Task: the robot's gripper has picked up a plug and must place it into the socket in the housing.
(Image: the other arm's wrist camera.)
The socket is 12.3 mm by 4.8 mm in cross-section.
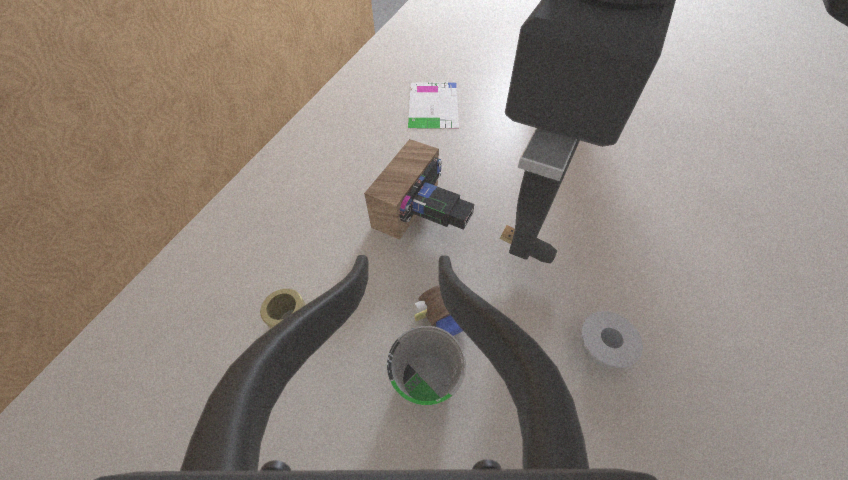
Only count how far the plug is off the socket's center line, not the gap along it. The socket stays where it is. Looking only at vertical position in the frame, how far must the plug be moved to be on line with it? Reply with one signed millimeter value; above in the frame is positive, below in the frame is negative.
+1.3 mm

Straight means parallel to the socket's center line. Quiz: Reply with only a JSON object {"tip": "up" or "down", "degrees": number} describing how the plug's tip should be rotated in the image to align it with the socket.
{"tip": "down", "degrees": 6}

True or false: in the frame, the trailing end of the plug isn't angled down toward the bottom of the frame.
False

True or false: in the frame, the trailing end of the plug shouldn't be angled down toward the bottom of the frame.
True

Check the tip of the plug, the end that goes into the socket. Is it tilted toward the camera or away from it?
Toward the camera
